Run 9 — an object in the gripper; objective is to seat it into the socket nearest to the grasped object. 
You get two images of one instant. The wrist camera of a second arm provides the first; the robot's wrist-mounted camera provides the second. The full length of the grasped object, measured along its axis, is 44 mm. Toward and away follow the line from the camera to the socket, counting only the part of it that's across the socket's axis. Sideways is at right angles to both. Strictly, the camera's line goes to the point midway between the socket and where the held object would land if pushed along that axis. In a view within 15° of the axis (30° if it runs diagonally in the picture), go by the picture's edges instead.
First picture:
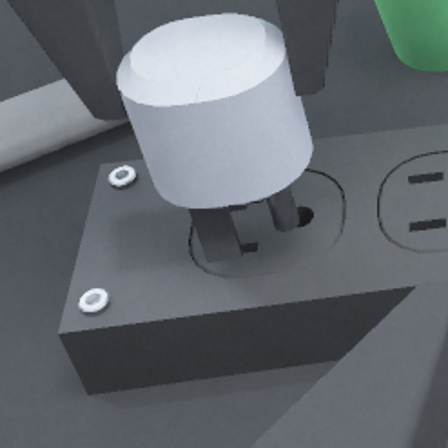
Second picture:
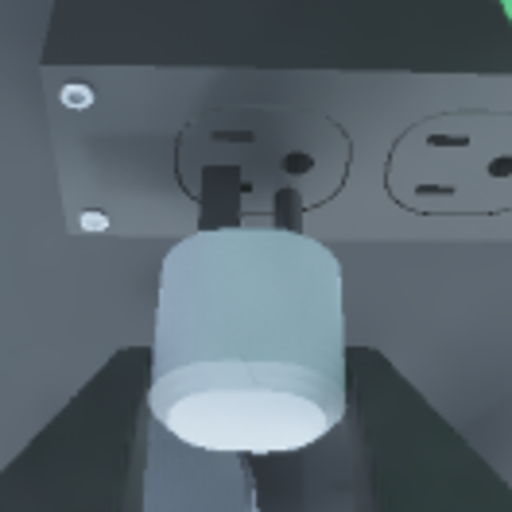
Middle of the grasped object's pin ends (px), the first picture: (256, 229)
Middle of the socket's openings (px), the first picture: (268, 220)
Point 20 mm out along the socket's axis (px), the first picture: (247, 148)
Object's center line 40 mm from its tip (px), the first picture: (205, 66)
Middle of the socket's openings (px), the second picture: (262, 163)
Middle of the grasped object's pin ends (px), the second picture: (253, 194)
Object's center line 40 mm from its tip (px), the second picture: (247, 396)
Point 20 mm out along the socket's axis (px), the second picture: (263, 258)
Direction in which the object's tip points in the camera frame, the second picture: [0.02, -0.68, 0.73]
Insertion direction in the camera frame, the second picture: [0.00, -0.72, 0.70]
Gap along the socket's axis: 3.0 mm
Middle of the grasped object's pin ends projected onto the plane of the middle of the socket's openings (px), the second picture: (253, 181)
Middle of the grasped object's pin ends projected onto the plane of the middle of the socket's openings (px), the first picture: (259, 239)
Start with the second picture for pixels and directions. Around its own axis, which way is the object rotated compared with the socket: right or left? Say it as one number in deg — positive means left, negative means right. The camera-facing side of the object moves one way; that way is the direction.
2
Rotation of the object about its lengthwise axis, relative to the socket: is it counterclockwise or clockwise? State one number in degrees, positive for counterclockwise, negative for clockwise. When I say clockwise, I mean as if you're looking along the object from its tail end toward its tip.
2
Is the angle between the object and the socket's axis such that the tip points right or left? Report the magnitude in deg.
Right, 1°
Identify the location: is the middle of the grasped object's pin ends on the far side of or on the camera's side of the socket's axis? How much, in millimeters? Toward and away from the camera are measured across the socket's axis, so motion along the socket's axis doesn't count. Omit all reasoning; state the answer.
Far side, 4.6 mm
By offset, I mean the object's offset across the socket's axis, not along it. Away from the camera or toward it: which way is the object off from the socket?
away
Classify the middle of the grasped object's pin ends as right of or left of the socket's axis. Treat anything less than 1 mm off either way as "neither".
Left
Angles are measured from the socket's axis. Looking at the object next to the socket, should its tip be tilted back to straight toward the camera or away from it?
Its tip should be tilted back toward the camera.
